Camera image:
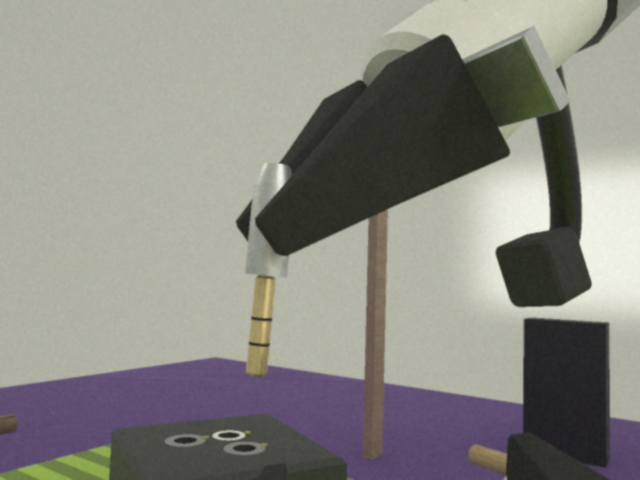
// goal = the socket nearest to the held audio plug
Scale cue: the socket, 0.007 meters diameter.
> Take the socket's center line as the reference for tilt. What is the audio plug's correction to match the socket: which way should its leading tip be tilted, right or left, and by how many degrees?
Right, 4 degrees
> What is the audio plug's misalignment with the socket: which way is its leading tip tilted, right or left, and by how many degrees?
Left, 4 degrees
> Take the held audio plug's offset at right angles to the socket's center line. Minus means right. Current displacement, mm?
-2.6 mm
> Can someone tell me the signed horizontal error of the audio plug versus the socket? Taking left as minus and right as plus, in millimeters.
+2.6 mm
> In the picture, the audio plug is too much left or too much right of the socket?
Too much right
